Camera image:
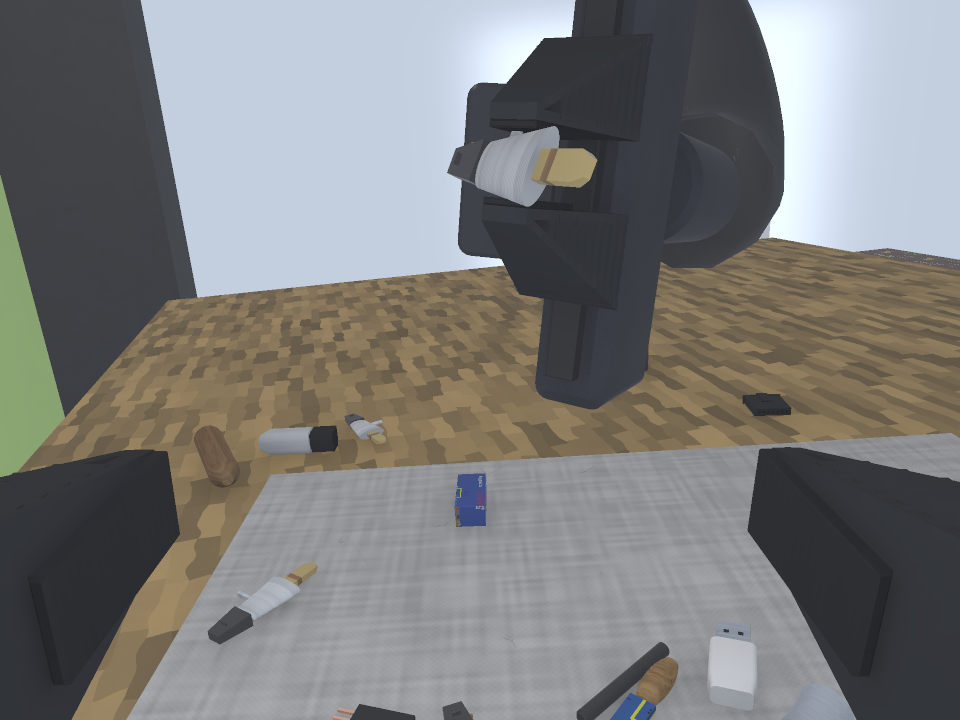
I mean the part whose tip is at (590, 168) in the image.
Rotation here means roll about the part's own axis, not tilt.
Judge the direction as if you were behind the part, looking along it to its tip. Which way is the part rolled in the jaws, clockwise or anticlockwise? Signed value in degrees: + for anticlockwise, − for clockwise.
18
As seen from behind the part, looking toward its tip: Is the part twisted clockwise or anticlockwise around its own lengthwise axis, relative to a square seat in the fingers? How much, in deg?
18° anticlockwise
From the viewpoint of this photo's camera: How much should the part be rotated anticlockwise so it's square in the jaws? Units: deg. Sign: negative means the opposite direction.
18
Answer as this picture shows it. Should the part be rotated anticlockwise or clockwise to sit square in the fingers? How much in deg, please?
18° anticlockwise
